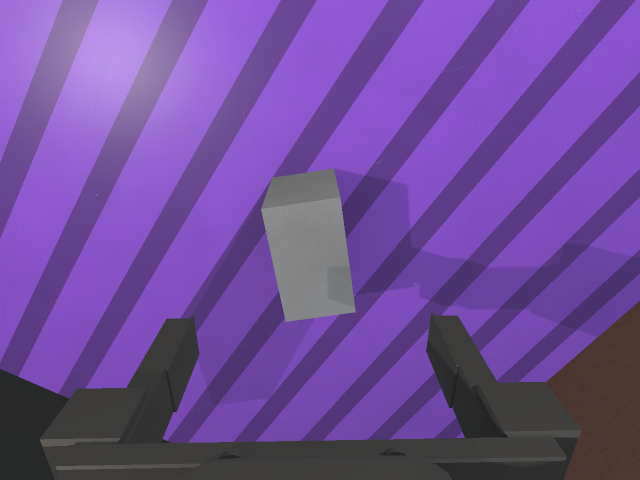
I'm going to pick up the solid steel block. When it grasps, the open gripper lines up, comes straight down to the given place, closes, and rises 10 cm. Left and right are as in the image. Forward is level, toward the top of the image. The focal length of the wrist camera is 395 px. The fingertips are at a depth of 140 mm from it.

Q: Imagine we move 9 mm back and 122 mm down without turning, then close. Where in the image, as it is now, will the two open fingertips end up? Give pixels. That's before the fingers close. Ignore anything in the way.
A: (249, 230) and (376, 229)

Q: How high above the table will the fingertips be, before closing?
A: 17 mm

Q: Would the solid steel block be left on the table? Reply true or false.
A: false
